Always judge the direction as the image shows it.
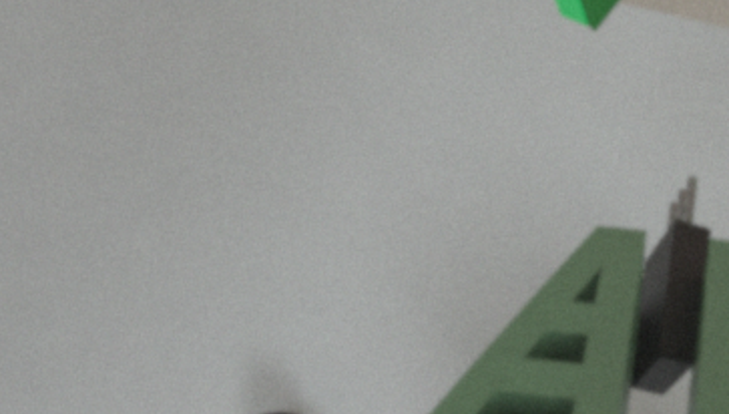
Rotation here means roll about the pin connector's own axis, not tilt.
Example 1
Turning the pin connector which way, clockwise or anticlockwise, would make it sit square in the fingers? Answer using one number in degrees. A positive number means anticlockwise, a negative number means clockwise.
17
